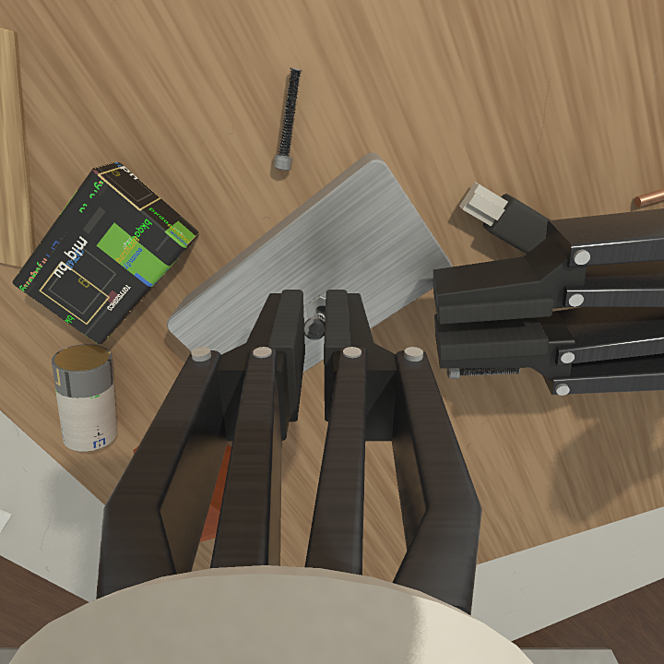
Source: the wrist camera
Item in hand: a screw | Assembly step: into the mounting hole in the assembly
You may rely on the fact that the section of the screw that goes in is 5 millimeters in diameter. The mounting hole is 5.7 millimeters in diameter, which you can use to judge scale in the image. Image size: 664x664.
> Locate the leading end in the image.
[319, 318]
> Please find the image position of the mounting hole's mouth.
[322, 312]
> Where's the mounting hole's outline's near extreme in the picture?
[322, 306]
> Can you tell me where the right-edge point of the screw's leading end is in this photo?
[325, 319]
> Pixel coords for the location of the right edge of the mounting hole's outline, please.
[328, 312]
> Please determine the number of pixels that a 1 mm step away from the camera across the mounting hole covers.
2.1
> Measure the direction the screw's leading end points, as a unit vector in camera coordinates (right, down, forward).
[0.01, -0.13, 0.99]
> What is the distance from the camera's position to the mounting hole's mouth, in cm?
19.1 cm
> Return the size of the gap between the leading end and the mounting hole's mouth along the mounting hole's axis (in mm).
7
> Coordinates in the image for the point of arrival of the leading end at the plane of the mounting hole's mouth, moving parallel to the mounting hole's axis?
[319, 311]
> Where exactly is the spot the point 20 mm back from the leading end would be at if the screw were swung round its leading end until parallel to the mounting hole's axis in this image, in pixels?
[317, 342]
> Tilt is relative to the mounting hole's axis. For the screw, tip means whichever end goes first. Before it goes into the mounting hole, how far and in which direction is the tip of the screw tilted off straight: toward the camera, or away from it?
20.7° away from the camera
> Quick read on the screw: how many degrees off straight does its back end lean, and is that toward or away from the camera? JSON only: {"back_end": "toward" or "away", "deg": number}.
{"back_end": "toward", "deg": 20.7}
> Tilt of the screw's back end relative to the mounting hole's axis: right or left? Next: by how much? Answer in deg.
2.1° left
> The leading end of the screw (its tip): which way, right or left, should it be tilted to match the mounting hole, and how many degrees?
Left, 2.1°
